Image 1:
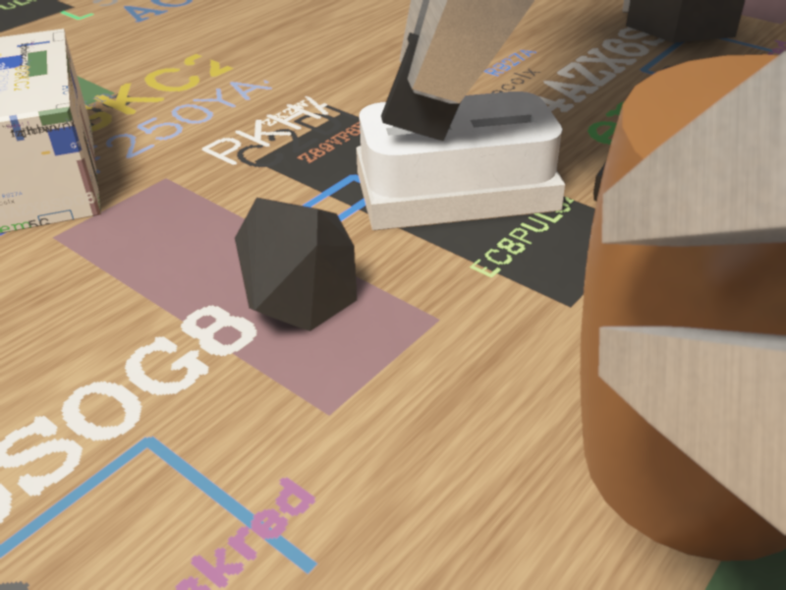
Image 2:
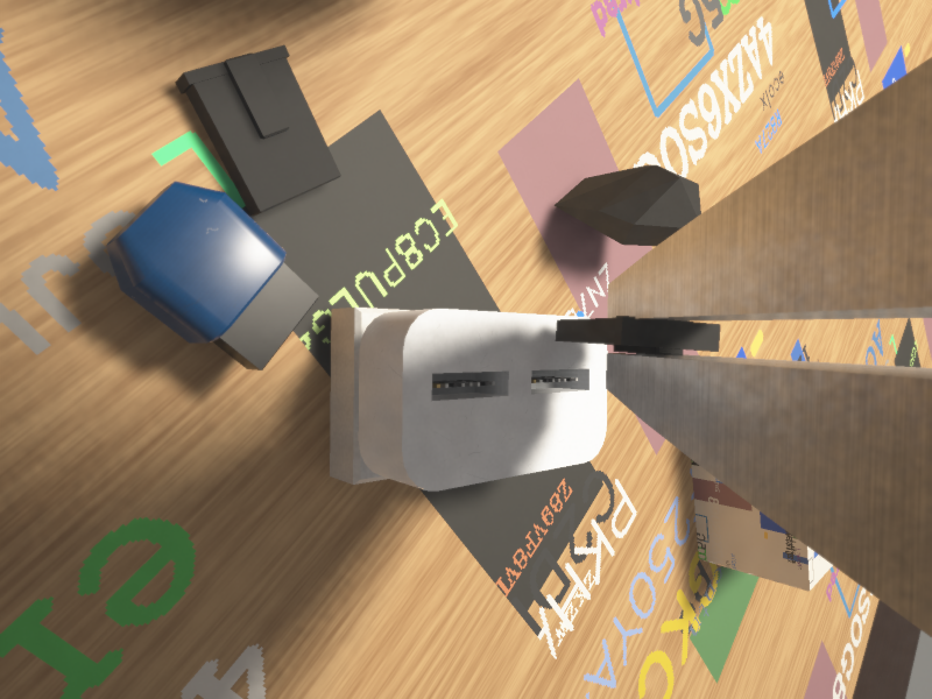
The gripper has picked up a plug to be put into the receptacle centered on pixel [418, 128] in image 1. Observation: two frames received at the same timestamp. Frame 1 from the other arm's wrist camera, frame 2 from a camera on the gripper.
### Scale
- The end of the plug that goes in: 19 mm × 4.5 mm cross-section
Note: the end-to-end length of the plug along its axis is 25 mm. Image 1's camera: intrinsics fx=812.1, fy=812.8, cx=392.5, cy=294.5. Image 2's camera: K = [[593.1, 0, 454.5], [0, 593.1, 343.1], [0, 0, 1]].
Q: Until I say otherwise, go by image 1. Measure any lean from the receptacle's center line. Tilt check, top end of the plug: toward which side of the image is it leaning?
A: Right
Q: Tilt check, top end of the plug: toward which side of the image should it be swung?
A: Left
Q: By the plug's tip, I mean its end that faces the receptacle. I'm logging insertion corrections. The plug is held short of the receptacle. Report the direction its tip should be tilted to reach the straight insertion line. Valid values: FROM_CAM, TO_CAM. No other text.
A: FROM_CAM
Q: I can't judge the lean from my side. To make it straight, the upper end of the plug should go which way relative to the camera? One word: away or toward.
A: toward
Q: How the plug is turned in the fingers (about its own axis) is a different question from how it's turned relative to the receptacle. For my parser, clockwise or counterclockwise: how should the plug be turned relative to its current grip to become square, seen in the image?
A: counterclockwise
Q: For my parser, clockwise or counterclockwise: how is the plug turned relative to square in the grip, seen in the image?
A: clockwise
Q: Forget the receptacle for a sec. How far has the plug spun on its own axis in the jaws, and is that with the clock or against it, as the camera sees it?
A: 3 degrees with the clock
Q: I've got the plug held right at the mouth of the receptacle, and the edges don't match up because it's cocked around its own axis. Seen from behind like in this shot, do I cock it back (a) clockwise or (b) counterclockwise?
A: b
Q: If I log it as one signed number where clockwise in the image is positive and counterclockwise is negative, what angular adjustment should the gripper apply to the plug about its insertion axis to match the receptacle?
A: -3°
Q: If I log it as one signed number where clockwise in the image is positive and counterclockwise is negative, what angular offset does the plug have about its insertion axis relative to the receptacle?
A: 3°
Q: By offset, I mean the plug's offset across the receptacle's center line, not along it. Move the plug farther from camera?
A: Yes
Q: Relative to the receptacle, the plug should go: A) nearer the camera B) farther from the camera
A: B
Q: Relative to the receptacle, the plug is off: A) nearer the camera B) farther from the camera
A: A
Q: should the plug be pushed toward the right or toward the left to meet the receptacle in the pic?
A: toward the right
